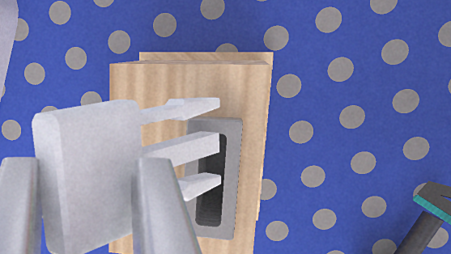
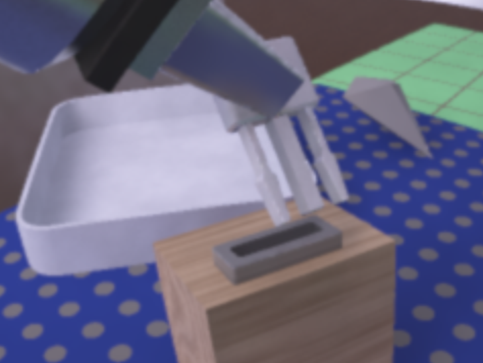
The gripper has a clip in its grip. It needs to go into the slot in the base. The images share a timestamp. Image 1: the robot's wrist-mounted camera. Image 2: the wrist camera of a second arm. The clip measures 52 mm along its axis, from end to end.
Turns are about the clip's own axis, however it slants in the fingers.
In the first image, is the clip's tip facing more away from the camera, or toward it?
away

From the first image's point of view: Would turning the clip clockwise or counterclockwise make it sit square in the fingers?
clockwise
